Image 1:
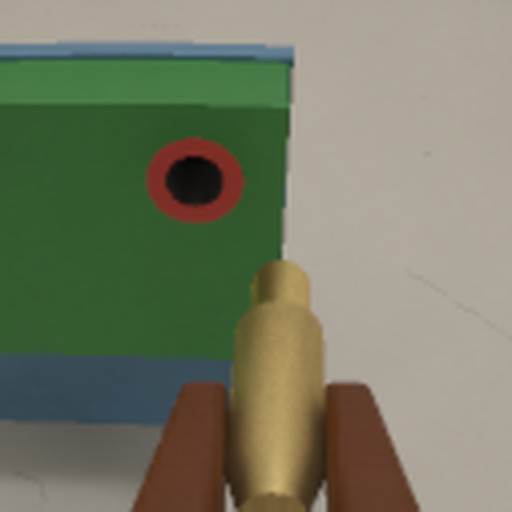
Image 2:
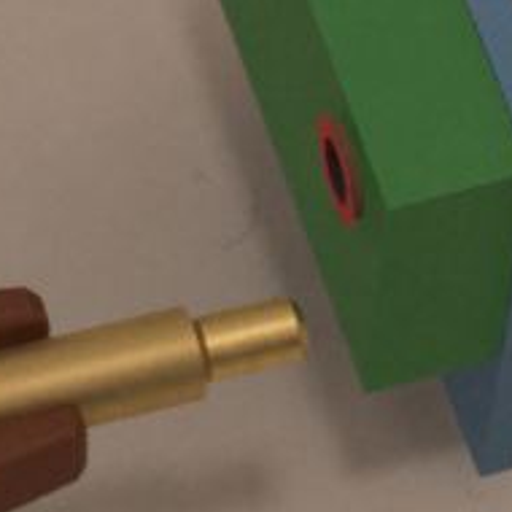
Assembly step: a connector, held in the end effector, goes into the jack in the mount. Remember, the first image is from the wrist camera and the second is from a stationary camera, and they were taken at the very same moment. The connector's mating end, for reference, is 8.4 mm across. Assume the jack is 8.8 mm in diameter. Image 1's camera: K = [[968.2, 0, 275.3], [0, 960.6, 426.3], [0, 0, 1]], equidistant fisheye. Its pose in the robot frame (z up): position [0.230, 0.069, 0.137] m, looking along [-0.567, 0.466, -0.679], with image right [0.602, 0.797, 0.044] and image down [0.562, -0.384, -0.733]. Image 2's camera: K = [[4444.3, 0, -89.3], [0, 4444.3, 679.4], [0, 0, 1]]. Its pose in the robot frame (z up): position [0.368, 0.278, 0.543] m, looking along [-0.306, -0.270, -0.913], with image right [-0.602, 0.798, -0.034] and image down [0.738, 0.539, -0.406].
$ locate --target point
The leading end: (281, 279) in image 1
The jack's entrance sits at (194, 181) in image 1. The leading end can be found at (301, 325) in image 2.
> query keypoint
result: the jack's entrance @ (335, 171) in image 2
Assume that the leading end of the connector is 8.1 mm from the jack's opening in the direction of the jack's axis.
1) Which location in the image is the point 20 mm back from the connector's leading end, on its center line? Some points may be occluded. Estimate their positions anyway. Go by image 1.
(278, 363)
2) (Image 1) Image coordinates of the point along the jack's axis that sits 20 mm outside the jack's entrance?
(184, 252)
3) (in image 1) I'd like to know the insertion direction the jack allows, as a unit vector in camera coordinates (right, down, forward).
[0.00, -0.68, 0.73]
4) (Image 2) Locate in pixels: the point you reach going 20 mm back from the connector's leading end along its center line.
(146, 364)
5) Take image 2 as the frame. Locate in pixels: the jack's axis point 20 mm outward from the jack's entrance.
(180, 212)
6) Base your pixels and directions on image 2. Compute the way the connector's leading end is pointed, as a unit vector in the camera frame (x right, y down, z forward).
[0.97, -0.24, 0.07]
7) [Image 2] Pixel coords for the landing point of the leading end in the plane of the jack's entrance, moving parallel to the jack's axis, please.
(364, 309)
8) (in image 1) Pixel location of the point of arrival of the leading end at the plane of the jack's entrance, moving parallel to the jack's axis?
(281, 250)
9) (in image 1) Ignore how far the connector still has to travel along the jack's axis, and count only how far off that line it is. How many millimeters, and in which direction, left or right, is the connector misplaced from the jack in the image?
13.7 mm, right
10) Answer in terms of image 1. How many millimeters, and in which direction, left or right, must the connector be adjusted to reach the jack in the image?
13.7 mm, left
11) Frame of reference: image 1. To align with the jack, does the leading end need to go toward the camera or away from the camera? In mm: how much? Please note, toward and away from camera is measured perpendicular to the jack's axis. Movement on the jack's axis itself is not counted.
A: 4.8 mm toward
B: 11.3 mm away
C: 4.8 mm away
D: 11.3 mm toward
D
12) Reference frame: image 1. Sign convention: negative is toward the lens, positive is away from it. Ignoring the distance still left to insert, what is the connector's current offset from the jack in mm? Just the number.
11.3
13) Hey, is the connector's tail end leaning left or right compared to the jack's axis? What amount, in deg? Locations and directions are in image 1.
left, 1°
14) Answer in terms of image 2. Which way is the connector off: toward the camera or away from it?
Away from the camera, 4.2 mm.
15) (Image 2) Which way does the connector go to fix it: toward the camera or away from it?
Toward the camera, 4.2 mm.
